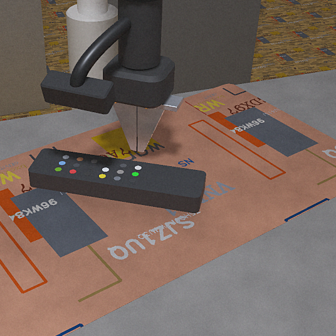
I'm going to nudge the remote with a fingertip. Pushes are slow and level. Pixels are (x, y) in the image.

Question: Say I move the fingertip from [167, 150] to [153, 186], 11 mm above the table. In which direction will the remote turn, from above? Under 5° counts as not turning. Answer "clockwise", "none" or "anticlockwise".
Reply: clockwise
